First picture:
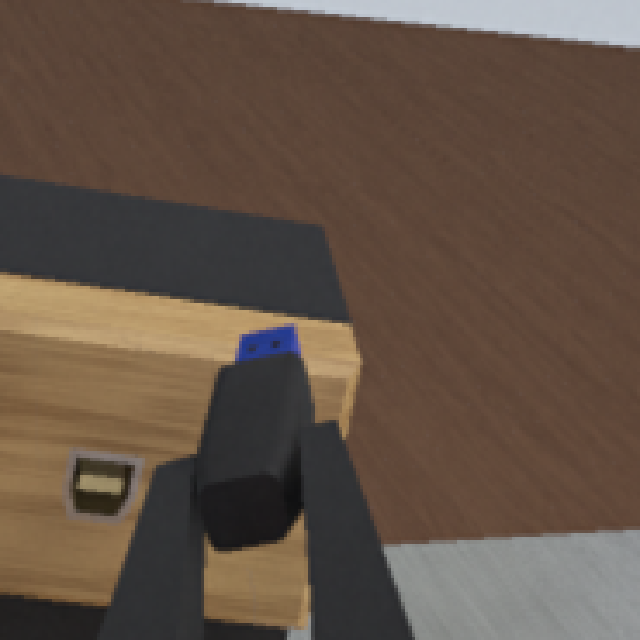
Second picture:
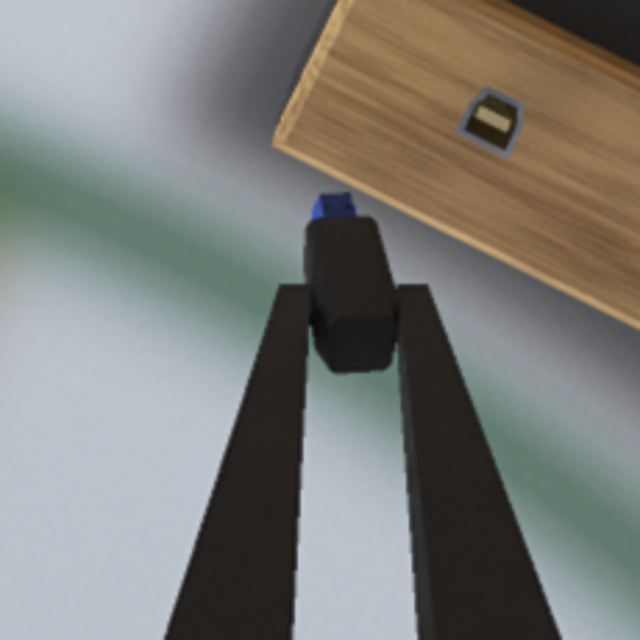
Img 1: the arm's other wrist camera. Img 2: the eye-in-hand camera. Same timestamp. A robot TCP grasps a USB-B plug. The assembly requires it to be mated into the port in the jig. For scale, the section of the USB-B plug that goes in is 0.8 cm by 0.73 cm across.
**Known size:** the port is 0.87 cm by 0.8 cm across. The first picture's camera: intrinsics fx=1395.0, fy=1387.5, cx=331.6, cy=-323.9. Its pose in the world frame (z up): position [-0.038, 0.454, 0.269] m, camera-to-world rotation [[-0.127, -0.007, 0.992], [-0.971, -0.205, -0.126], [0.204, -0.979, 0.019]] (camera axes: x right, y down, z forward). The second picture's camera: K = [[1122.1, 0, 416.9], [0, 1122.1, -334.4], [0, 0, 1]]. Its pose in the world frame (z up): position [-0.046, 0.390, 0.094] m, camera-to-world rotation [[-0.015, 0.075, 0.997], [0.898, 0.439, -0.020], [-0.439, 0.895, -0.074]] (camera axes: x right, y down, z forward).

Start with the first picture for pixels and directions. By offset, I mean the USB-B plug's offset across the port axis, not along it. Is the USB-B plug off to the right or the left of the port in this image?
The right

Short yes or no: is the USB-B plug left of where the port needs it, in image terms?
No

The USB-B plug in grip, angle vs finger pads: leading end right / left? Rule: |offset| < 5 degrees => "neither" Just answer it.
Right

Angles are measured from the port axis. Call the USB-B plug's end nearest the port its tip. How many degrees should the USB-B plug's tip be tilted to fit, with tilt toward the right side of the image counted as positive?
-10°

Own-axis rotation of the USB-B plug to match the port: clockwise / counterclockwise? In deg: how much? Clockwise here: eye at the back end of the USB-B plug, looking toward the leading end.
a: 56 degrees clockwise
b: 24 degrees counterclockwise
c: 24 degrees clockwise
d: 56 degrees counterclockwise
c

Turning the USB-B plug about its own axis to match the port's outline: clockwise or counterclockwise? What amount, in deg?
Clockwise, 24 degrees

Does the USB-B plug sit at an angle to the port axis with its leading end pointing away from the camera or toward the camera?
Away

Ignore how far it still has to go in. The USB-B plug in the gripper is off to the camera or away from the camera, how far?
To the camera, 20.0 mm.

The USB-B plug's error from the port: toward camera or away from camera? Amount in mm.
Toward camera, 20.0 mm.
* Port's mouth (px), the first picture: (100, 487)
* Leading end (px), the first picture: (273, 353)
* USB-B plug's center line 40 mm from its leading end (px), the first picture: (244, 510)
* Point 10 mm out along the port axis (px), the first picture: (97, 528)
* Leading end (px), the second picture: (333, 212)
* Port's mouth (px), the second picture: (493, 120)
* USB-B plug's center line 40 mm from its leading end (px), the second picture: (360, 342)
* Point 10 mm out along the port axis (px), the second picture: (498, 138)
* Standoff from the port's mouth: 5.5 mm
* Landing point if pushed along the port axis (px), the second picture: (335, 200)
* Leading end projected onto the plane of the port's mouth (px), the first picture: (270, 335)

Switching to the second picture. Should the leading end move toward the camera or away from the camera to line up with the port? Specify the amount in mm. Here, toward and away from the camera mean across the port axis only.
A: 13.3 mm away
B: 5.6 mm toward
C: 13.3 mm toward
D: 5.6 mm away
C

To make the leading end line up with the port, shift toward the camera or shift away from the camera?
Toward
